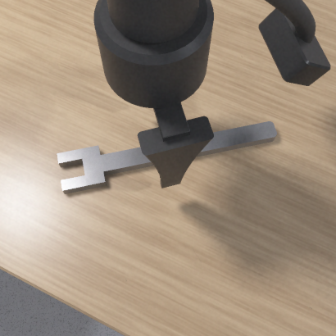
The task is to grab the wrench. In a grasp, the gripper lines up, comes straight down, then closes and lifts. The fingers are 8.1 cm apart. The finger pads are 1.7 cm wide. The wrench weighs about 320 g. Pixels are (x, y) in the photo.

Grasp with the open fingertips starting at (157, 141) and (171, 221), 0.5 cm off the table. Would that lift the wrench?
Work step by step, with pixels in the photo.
Way in: clear.
The fingers overlap it by 0.5 cm from their tips.
Width at the pads: 1.6 cm
Once gripped, the pads press on it head-on.
Weight: about 320 g
Center of mass: (158, 154), 0.1 cm horizontally from the middle of where it's gripped
The pads can hold that.
Answer: Yes
